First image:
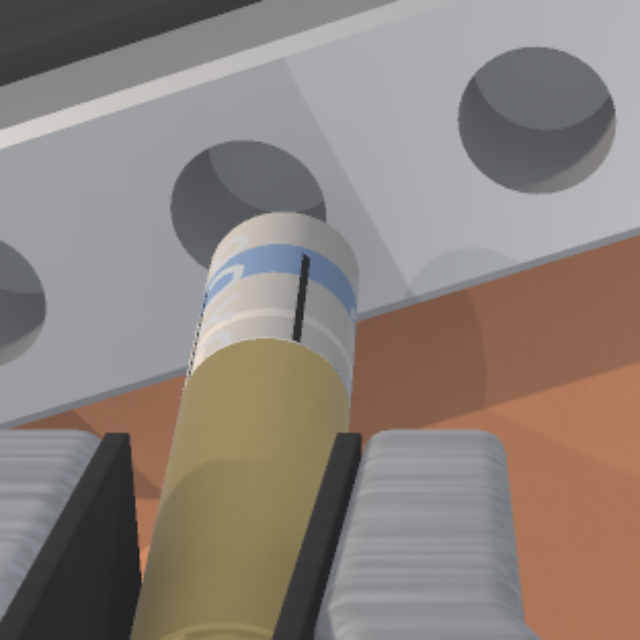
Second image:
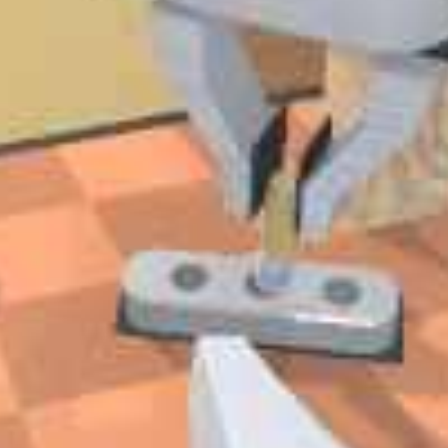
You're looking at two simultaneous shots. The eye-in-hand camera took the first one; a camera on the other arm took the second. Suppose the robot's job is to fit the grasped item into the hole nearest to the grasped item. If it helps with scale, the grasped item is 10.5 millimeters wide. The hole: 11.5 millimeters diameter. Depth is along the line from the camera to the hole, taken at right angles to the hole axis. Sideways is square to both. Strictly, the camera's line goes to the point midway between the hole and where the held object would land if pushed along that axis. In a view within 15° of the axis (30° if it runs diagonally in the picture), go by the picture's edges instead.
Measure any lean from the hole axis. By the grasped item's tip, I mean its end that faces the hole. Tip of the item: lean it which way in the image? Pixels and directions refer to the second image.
Right

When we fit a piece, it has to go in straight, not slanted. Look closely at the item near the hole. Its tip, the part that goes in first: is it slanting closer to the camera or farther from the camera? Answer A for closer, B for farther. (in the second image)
B

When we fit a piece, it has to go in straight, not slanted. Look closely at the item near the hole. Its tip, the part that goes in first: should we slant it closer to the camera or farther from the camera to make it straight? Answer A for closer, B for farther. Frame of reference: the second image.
A

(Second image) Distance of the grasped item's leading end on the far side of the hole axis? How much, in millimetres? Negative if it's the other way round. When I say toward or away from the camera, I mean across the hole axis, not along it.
-3.3

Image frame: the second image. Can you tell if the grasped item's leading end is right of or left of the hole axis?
Right

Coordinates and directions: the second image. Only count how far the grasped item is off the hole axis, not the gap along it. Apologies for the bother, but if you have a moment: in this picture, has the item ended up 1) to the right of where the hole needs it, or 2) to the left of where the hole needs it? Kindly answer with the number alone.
1
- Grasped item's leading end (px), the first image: (285, 274)
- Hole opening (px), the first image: (248, 212)
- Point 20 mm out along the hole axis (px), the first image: (187, 340)
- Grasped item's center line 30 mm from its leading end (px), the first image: (247, 537)
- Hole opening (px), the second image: (264, 284)
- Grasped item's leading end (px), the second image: (273, 279)
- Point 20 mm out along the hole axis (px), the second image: (265, 238)
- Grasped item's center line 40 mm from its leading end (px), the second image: (288, 193)
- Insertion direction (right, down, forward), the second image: [0.11, 0.73, 0.68]
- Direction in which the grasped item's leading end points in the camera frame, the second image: [0.06, 0.65, 0.76]
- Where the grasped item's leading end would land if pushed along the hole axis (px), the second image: (272, 293)
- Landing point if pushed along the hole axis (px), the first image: (299, 239)

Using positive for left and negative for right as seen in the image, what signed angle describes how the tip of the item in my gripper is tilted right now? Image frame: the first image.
7°
